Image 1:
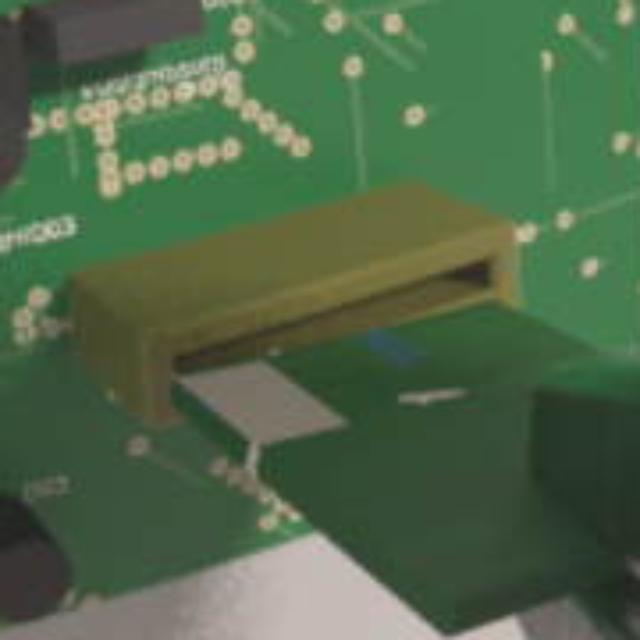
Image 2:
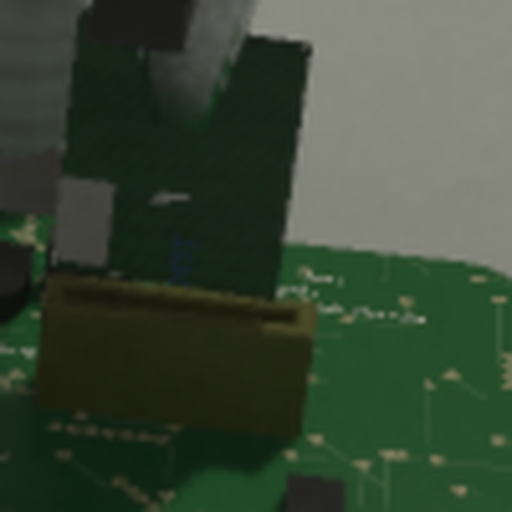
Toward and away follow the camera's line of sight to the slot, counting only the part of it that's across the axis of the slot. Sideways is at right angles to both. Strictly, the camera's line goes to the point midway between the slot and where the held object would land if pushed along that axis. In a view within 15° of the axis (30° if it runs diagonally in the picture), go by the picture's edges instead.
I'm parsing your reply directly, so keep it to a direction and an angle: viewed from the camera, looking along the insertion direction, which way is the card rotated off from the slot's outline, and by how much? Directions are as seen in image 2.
clockwise 5°
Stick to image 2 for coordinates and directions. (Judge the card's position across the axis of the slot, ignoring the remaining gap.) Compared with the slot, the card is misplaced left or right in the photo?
Left
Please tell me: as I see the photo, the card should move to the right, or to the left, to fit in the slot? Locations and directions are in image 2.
To the right
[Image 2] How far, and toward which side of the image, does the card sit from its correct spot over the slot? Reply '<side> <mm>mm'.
left 2mm
